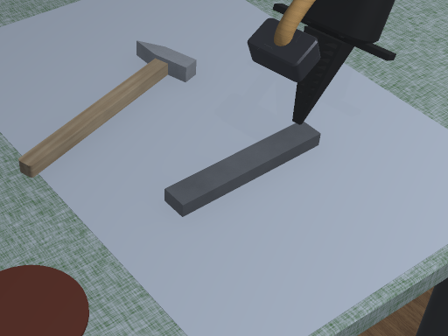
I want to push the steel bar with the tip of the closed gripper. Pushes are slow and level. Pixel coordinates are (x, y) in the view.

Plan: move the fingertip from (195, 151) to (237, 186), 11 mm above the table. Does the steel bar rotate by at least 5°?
Yes
